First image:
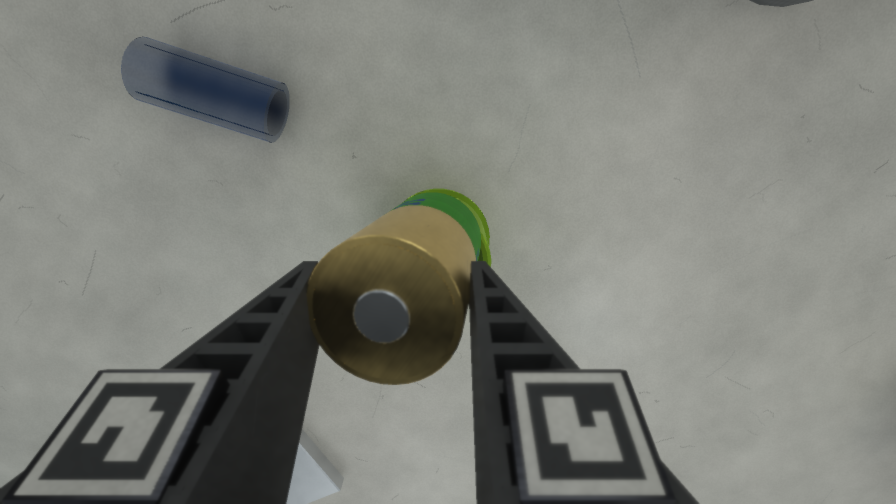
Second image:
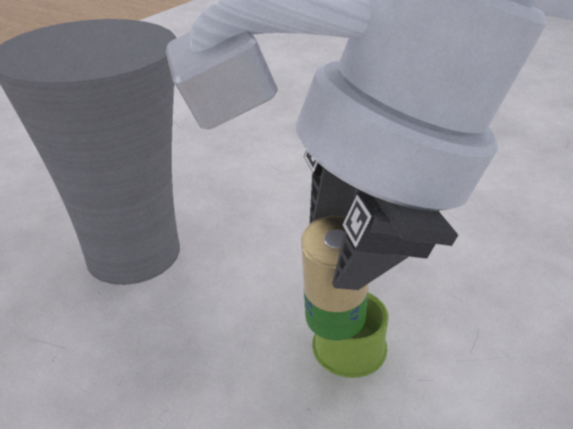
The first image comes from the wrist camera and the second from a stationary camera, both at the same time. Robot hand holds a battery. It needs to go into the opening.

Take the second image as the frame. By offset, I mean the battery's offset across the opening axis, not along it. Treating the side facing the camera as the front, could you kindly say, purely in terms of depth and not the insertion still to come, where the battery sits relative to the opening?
In front of it

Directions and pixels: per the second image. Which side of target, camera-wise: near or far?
Near.

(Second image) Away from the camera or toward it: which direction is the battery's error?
Toward the camera.

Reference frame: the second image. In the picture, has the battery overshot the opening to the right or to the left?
It has overshot to the left.

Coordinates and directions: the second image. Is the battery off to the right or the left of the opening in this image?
The left

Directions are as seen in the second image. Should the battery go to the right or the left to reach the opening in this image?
The right

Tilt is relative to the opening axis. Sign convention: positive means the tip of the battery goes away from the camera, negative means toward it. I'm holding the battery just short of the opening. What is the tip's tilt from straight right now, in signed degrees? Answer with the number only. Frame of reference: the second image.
9.0
